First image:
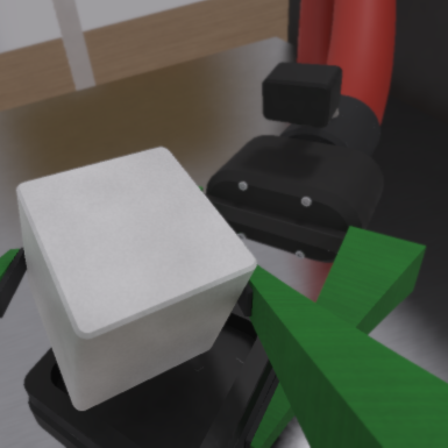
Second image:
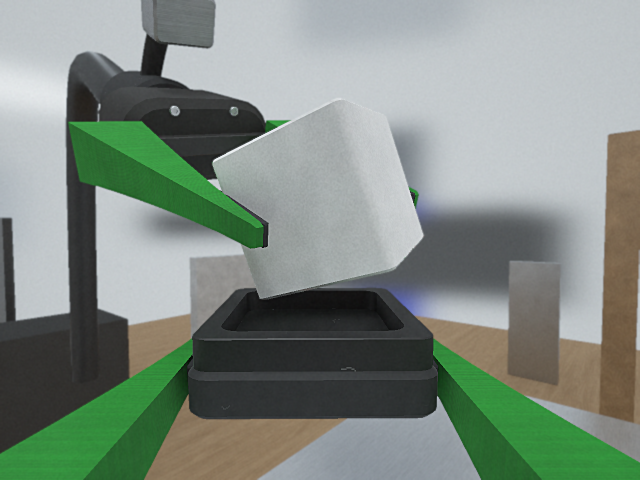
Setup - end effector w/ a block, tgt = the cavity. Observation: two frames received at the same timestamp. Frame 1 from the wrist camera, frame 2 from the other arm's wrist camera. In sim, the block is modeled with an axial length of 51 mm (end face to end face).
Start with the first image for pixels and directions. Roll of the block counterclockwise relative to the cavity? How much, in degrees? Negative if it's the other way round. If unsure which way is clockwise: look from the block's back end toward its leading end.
-28

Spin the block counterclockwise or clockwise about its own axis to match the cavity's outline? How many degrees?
28 degrees counterclockwise

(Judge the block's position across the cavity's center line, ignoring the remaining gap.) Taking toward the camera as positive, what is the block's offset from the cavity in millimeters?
-9.0 mm

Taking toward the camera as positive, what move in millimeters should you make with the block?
9.0 mm

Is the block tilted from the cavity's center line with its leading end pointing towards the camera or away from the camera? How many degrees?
14 degrees away

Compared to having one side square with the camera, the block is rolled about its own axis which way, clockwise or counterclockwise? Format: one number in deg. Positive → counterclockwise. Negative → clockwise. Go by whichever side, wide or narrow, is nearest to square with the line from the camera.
34

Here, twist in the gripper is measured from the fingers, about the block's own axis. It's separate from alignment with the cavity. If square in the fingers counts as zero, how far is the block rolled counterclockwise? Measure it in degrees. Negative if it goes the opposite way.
26
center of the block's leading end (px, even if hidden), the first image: (116, 311)
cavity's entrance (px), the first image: (154, 351)
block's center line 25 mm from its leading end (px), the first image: (123, 273)
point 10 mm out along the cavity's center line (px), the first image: (150, 334)
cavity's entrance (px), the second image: (312, 306)
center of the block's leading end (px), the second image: (347, 267)
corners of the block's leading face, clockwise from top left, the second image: (260, 301), (319, 264), (422, 237), (393, 270)
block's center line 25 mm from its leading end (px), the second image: (326, 204)
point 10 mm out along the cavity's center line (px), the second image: (312, 280)
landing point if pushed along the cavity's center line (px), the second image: (347, 305)
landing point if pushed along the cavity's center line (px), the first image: (123, 337)
